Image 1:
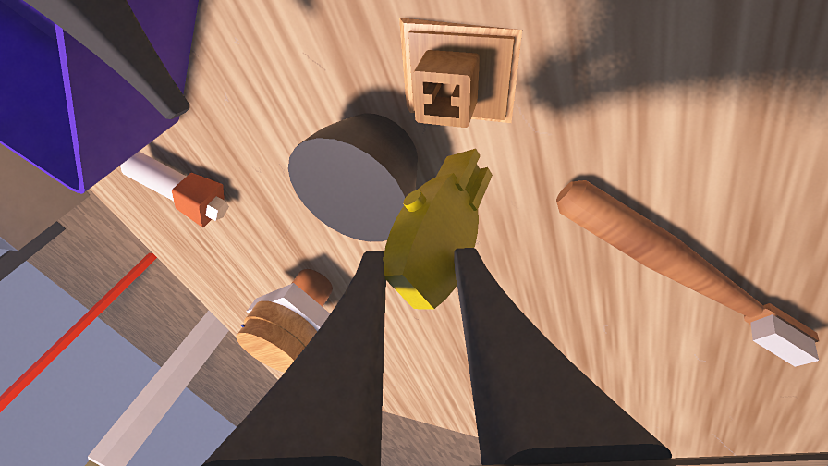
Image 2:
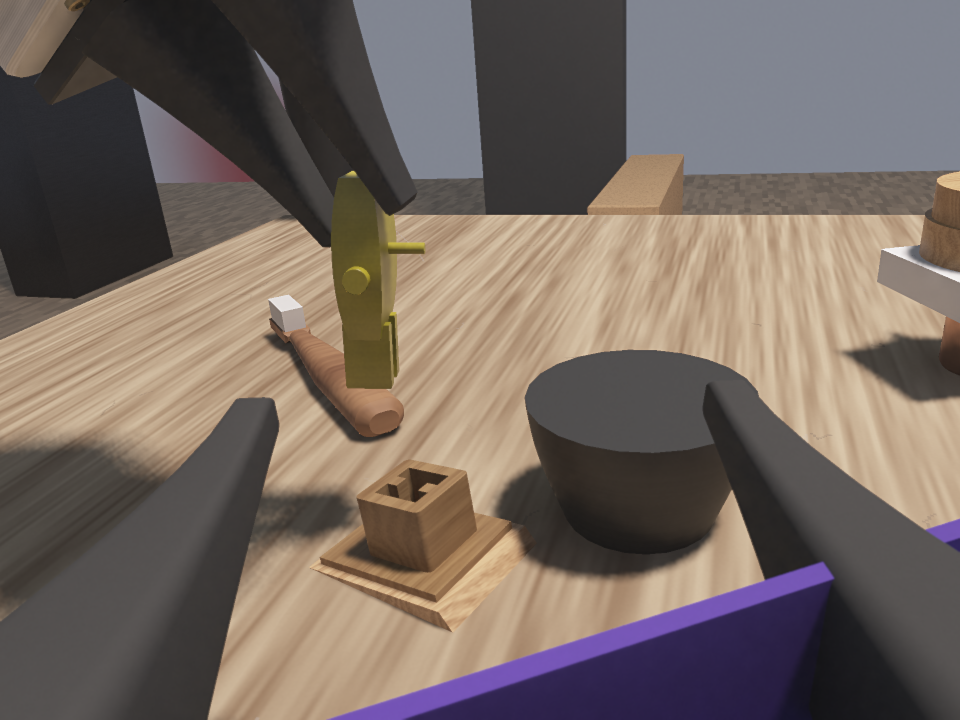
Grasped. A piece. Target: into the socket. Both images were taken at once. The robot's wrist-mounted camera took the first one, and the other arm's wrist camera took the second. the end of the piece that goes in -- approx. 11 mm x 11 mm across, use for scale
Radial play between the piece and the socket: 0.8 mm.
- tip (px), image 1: [470, 164]
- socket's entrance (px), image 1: [441, 100]
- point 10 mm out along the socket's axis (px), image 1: [434, 116]
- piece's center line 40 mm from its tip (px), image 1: [422, 263]
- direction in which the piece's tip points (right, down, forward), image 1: [0.39, -0.74, 0.55]
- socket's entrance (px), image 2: [411, 484]
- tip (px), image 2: [373, 380]
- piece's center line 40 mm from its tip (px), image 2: [363, 216]
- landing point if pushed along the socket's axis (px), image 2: [390, 457]
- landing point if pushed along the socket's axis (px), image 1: [482, 127]

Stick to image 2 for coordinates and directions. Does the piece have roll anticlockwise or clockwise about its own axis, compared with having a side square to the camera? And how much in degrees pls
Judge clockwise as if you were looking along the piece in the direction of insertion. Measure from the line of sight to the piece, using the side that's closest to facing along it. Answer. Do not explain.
clockwise, 12 deg

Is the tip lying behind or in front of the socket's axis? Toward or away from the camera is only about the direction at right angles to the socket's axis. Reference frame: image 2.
behind

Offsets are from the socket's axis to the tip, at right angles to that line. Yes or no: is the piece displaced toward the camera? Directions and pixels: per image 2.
No

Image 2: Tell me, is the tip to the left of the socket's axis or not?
yes

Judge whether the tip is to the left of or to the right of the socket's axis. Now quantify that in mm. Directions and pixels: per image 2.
left, 3.7 mm

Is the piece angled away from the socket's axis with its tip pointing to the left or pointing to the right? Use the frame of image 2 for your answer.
left

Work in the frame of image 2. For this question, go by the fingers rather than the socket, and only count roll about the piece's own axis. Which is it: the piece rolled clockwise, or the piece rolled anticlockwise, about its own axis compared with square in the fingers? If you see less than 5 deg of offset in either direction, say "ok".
anticlockwise

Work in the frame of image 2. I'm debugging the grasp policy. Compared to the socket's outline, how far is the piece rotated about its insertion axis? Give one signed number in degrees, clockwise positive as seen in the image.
-31°

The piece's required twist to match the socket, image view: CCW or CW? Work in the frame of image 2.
CW

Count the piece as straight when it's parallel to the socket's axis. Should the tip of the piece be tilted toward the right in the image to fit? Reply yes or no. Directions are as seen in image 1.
no

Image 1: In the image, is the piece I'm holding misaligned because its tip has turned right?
Yes
